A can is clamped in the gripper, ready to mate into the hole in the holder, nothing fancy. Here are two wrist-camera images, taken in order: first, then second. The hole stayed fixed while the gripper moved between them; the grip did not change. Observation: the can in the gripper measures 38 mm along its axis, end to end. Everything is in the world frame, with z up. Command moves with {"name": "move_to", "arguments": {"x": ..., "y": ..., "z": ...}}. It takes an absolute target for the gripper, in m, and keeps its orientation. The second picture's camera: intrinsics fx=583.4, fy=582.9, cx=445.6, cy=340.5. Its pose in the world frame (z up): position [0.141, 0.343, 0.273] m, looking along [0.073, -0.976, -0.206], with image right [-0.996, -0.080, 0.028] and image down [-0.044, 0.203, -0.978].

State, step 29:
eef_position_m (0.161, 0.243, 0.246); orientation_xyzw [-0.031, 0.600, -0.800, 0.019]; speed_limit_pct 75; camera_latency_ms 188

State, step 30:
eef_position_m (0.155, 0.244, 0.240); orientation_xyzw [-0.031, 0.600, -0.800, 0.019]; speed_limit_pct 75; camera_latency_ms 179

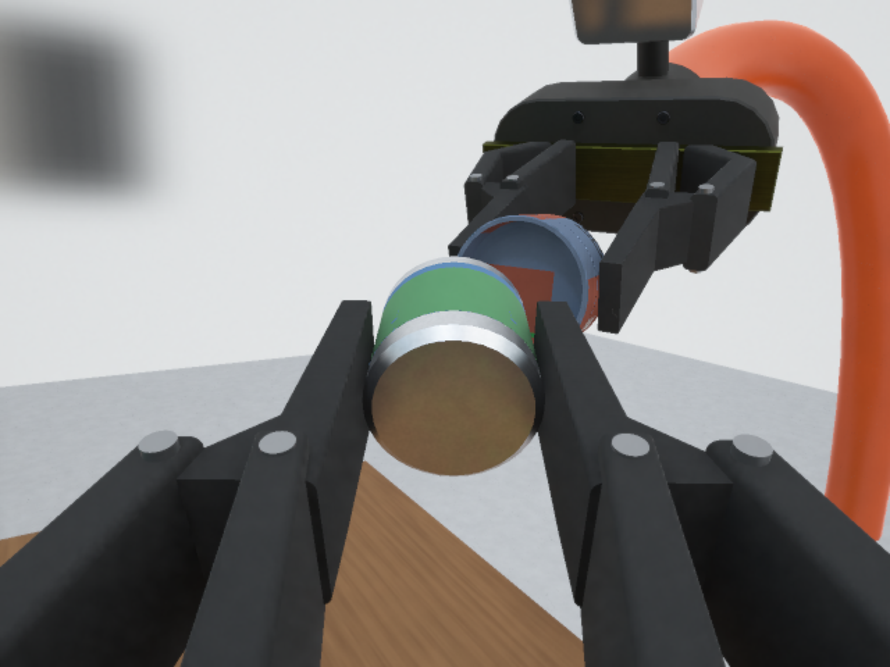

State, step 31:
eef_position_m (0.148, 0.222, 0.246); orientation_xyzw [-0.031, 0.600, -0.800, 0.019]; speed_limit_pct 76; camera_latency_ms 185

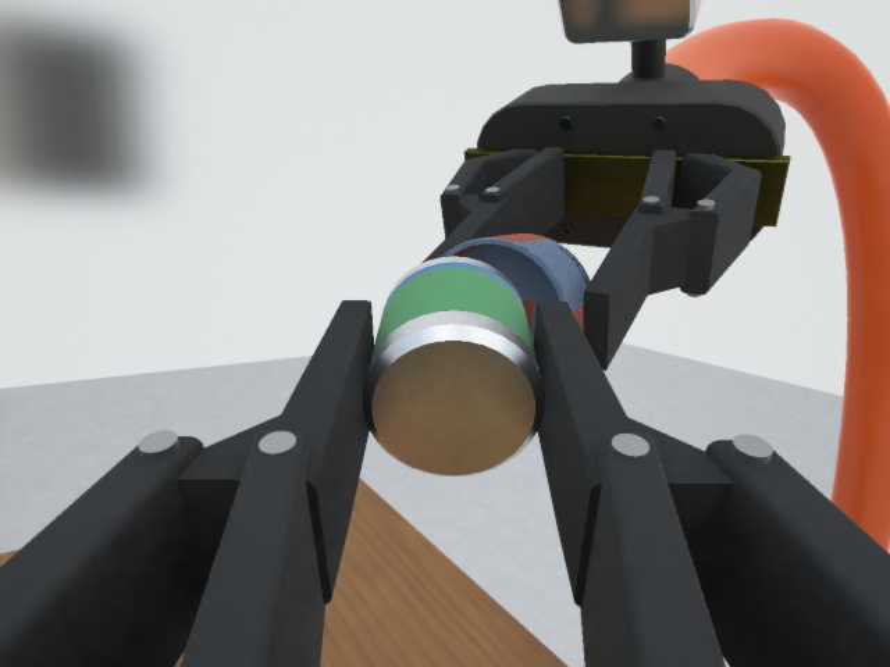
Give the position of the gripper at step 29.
(0.161, 0.243, 0.246)
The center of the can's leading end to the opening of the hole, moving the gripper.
{"name": "move_to", "arguments": {"x": 0.140, "y": 0.217, "z": 0.245}}
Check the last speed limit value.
76%
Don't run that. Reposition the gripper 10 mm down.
{"name": "move_to", "arguments": {"x": 0.148, "y": 0.222, "z": 0.236}}
